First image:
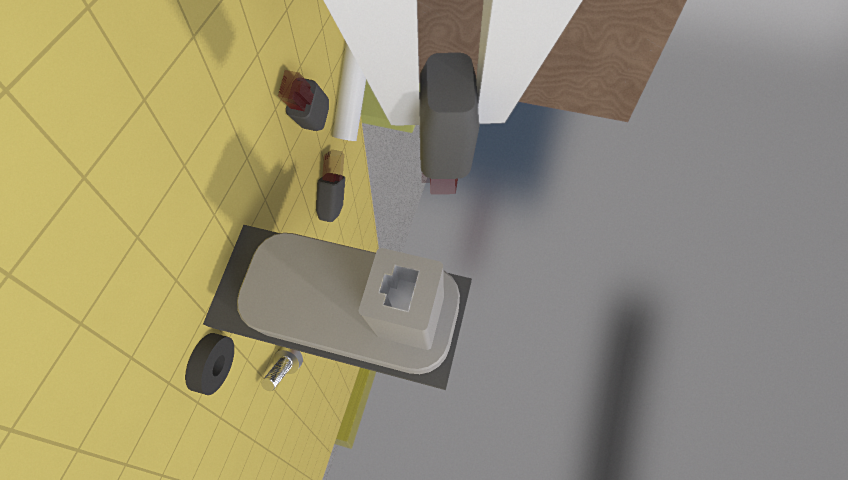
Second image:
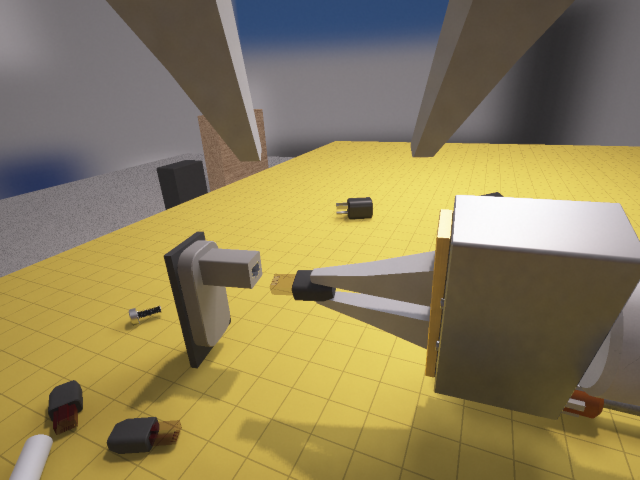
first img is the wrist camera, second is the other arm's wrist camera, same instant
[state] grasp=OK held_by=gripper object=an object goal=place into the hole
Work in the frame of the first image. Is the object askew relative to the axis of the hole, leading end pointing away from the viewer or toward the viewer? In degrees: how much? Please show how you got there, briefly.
Leading end at (442, 174)
30 mm back along its center line: (448, 108)
If it were straight, that would be at (440, 107)
The difference has a component of 2.1 px toward the viewer
At about 4.06 px/mm, that's 2.1 / 4.06 = 0.5 mm
Its tail end leans asin(0.5 / 30) = 1° that way, so its leading end points away from the viewer
Answer: Away, 1 degree
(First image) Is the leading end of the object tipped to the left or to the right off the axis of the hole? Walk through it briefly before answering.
Leading end at (442, 174)
30 mm back along its center line: (448, 108)
If it were straight, that would be at (440, 107)
The difference has a component of 7.1 px to the right
At about 4.78 px/mm, that's 7.1 / 4.78 = 1.5 mm
Its tail end leans asin(1.5 / 30) = 3° that way, so its leading end points to the left
Answer: Left
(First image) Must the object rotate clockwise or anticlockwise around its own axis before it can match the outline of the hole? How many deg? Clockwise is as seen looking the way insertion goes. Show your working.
Across its leading end, its midline runs from (425, 175) to (458, 174)
Matched to the hole, that would run from (426, 170) to (458, 178)
So it's rolled about 16° anticlockwise
Answer: Clockwise, 16 degrees
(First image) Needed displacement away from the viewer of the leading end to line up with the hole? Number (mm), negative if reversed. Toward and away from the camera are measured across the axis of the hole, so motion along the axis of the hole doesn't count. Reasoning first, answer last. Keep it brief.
The first image: leading end at (442, 174), hole at (401, 287)
The second image: leading end at (273, 284), hole at (255, 269)
Let g be the gap along the axis, d the offset away from the first image's camera, and s the offset to the right in the first image
s ≈ 15.5 mm
In the first image it looks 24.9 mm out along the axis: 0.27 g + 0.94 d - 0.18 s = 24.9
In the second image it looks 11.5 mm out along the axis: 0.92 g - 0.24 d - 0.3 s = 11.5
Solving: g = 23.5 mm, d = 22.7 mm
Answer: -22.7
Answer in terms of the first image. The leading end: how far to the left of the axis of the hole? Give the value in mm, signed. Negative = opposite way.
-15.5
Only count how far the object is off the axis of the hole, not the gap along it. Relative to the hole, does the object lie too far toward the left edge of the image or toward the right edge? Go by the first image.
It lies too far toward the right edge.
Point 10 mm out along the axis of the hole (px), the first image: (398, 278)
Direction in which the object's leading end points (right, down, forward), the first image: [-0.01, 0.34, 0.94]
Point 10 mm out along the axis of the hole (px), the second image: (268, 270)
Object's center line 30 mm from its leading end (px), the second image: (320, 285)
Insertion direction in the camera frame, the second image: [-0.97, -0.05, 0.22]
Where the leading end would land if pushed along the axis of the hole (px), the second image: (238, 281)
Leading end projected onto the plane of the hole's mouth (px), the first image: (442, 210)
